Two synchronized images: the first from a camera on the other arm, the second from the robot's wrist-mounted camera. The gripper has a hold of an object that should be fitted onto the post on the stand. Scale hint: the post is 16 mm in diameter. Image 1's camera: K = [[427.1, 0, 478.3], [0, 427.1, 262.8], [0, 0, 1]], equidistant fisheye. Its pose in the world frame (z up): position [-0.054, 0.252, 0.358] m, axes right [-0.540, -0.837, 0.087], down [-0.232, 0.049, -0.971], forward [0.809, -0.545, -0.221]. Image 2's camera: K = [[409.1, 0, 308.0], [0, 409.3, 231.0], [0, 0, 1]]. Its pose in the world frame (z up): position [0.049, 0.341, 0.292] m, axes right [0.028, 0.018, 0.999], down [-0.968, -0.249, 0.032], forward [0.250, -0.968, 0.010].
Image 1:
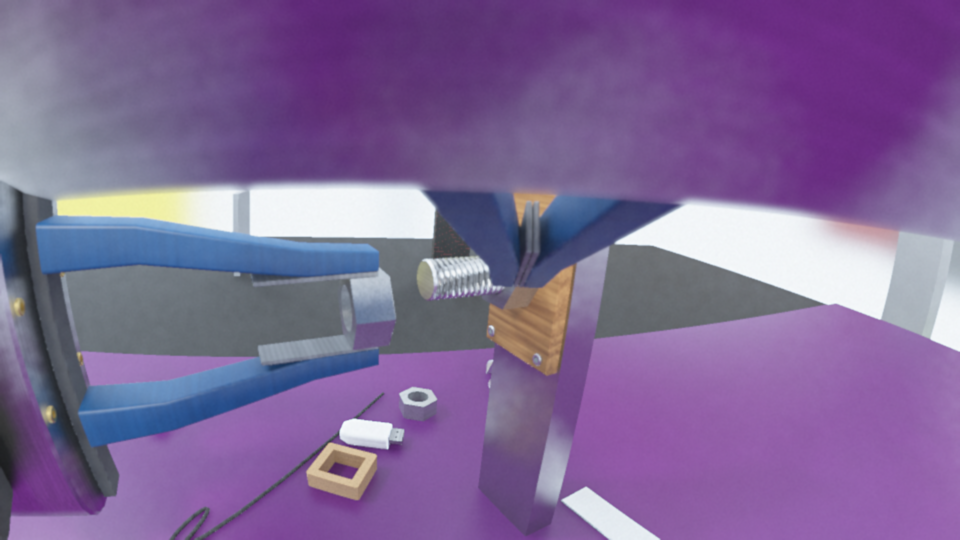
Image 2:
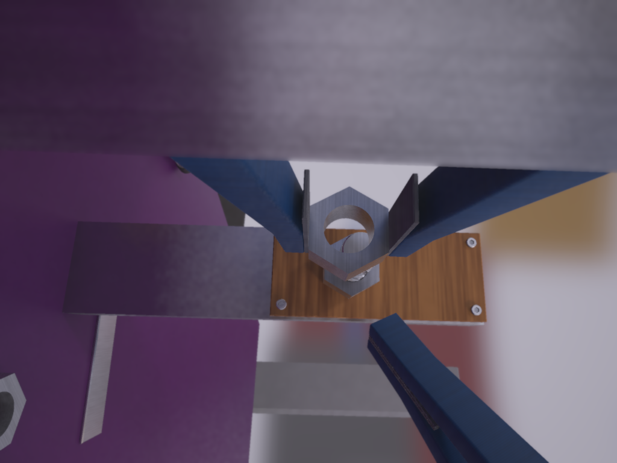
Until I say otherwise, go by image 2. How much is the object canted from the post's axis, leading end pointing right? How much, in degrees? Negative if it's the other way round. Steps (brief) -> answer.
Leading end at (345, 240)
10 mm back along its center line: (348, 231)
If it were straight, that would be at (348, 233)
The difference has a component of 0.8 px left
At about 3.02 px/mm, that's 0.8 / 3.02 = 0.3 mm
Its tail end leans asin(0.3 / 10) = 2° that way, so its leading end points right
Answer: +2
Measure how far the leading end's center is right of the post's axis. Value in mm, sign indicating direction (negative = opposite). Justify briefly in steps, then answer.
Leading end at (345, 240), post at (361, 250)
Gap along the axis ≈ 16.6 mm
Pushed straight on, it lands at (341, 249)
Its miss has a component of 20.4 px left
Scale that way ≈ 2.54 px/mm
Offset = 20.4 / 2.54 = 8.0 mm
Answer: -8.0
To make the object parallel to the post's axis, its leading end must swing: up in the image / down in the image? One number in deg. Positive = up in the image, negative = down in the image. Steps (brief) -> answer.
Leading end at (345, 240)
10 mm back along its center line: (348, 231)
If it were straight, that would be at (348, 233)
The difference has a component of 1.4 px up in the image
At about 2.93 px/mm, that's 1.4 / 2.93 = 0.5 mm
Its tail end leans asin(0.5 / 10) = 3° that way, so its leading end points down in the image
Answer: +3
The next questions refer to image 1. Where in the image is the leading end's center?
(382, 304)
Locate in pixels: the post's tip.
(425, 280)
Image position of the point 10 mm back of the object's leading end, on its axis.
(356, 307)
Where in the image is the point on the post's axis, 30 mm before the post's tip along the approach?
(347, 285)
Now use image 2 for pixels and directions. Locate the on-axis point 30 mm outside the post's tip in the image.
(375, 231)
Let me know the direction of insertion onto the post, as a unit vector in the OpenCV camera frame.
[-0.02, 0.25, 0.97]
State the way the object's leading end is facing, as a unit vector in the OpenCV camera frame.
[0.01, 0.30, 0.96]
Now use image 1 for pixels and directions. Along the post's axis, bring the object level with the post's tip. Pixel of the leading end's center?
(424, 300)
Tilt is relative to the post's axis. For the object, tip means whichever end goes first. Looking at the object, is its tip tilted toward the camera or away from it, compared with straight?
toward
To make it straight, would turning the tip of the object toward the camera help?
No
